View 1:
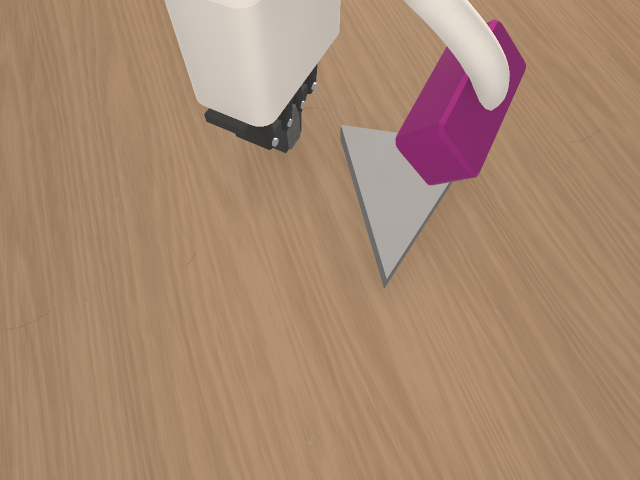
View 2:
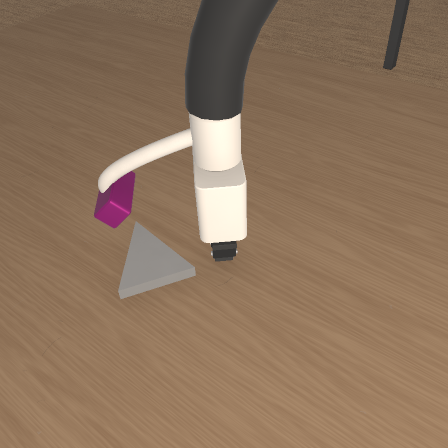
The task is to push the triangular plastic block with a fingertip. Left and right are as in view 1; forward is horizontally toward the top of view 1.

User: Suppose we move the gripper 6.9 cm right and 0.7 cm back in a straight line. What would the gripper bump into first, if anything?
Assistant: The triangular plastic block
